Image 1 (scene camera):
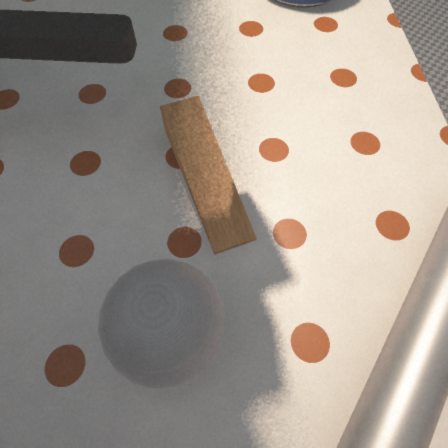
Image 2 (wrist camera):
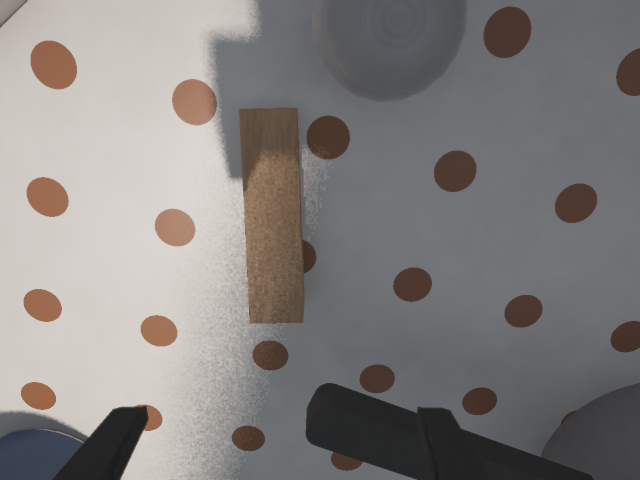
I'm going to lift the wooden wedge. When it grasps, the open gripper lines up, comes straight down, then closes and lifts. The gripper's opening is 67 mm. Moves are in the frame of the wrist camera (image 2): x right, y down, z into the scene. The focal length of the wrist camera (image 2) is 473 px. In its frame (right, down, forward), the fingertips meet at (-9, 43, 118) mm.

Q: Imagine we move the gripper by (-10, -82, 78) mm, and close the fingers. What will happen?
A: A finger catches its edge, and pushes it aside.
